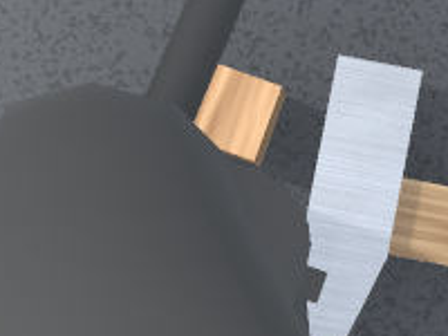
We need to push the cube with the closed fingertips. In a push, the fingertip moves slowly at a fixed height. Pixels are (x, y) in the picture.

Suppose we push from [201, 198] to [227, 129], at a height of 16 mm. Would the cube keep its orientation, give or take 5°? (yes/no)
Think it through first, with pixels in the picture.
In the picture, it goes mostly up.
The center of mass is at [234, 114].
The push's line passes through the center of mass.
Pushing up, through the center of mass, slides it with almost no turn.
Answer: yes
